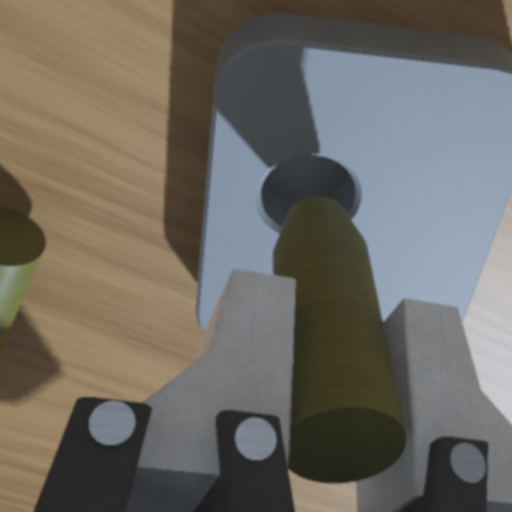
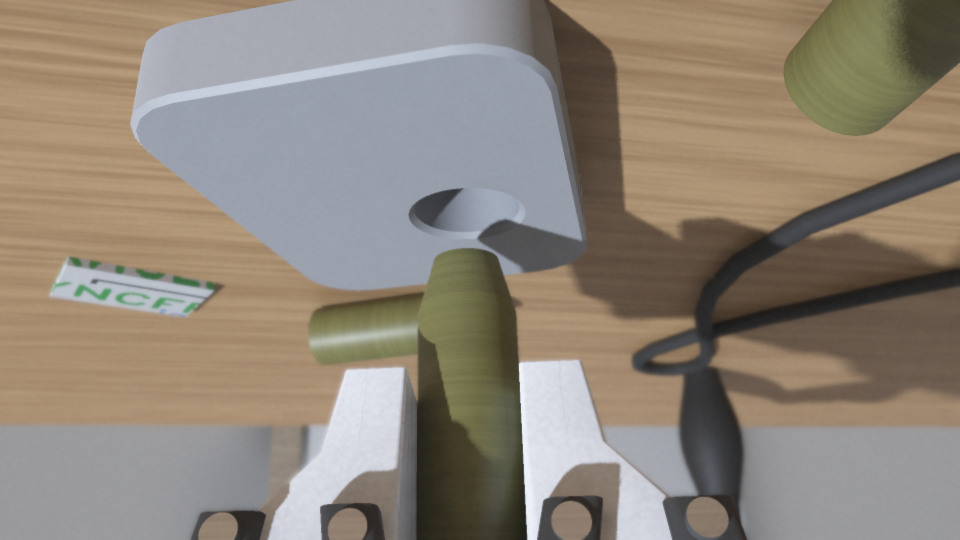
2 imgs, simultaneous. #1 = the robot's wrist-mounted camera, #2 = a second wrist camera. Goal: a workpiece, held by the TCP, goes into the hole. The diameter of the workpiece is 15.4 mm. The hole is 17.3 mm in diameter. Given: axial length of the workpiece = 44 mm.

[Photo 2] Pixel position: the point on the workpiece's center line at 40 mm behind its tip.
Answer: [471, 524]
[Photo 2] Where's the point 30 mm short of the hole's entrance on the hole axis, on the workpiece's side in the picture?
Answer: [472, 397]
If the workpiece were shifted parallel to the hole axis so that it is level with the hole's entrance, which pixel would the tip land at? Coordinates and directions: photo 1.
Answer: [312, 194]
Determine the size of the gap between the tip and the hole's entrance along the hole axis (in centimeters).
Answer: 0.76 cm
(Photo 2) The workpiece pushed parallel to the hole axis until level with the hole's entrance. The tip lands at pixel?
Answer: [464, 218]
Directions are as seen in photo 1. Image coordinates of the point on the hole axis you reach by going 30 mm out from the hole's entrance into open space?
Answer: [322, 320]
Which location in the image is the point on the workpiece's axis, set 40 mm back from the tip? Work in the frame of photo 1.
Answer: [340, 419]
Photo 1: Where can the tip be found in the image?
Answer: [316, 220]
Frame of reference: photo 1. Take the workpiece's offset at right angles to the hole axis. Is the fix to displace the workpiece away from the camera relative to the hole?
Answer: Yes
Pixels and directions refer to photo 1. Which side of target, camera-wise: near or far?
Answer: Near.
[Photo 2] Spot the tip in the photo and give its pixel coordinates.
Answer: [466, 260]
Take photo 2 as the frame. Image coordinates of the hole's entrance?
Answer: [467, 215]
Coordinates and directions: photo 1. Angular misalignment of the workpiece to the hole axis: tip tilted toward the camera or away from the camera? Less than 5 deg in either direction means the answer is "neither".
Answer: neither
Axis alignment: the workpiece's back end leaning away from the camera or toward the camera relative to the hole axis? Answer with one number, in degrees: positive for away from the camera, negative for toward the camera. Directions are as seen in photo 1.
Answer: +1
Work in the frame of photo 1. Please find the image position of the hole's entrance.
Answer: [308, 198]
